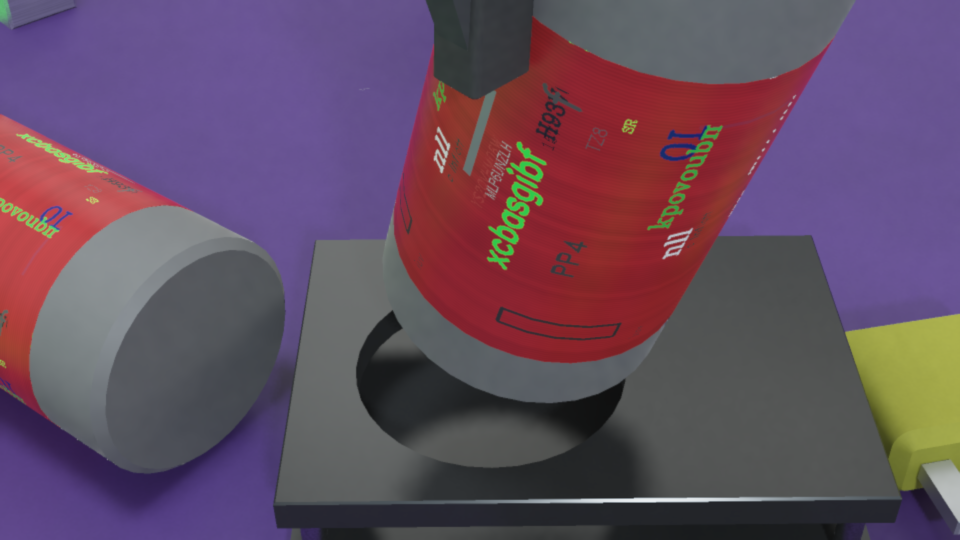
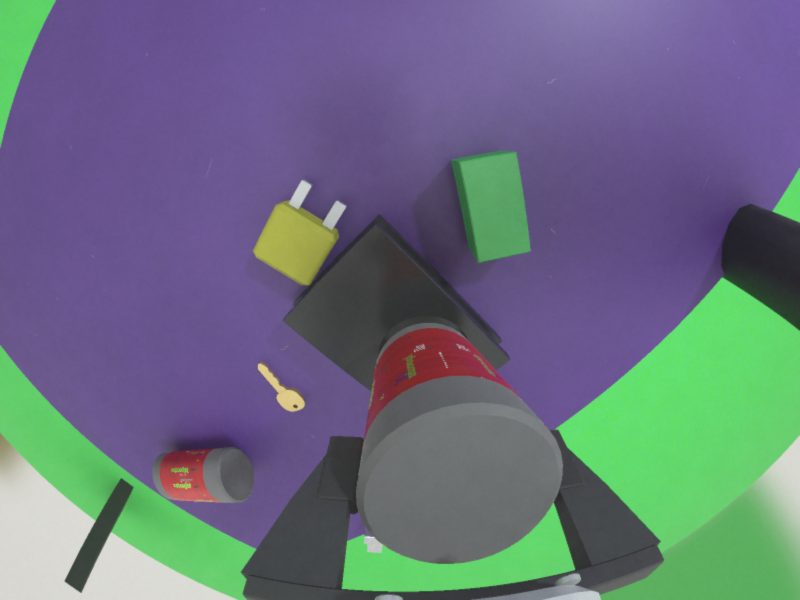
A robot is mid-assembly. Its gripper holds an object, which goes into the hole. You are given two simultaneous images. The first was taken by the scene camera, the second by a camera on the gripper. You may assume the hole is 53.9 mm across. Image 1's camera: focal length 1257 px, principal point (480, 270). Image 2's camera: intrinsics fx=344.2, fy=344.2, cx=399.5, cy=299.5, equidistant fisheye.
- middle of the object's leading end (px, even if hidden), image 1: (522, 284)
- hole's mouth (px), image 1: (490, 366)
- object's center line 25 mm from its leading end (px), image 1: (556, 198)
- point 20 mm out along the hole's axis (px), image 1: (490, 289)
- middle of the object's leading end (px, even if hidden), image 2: (427, 372)
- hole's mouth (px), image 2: (424, 356)
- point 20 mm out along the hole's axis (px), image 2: (426, 378)
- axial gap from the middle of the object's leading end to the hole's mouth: 25.5 mm
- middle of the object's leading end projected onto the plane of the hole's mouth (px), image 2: (424, 345)
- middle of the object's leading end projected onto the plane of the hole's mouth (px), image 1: (520, 383)
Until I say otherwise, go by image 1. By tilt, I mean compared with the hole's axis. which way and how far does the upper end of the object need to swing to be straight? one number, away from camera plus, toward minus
+14°
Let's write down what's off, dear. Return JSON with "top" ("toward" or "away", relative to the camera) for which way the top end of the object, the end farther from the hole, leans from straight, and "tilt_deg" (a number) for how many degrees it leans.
{"top": "toward", "tilt_deg": 14}
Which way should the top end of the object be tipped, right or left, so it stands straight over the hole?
It should be tipped left.
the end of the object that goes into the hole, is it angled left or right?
left
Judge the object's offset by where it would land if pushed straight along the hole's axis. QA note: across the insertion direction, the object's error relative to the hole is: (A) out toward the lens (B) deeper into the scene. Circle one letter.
A
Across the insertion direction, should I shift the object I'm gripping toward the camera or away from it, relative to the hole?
I should shift it away from the camera.
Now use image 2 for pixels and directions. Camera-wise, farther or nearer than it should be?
Nearer
